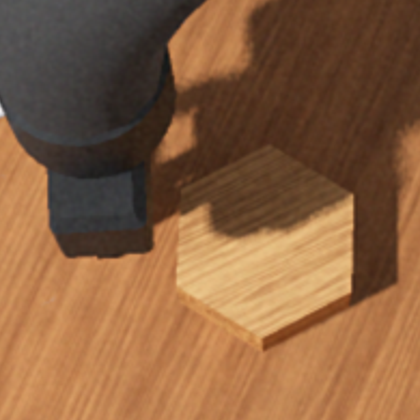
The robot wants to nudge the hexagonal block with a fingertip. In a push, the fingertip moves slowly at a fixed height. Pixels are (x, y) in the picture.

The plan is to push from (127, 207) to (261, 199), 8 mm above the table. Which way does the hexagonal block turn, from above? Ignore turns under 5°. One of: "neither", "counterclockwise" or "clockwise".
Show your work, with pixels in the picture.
In the picture, it goes mostly right.
The center of mass is at (265, 249). Projected to the push's height, it's at (266, 253).
The push's line passes above the center of mass.
Pushing right, above the center of mass, turns it clockwise.
Answer: clockwise
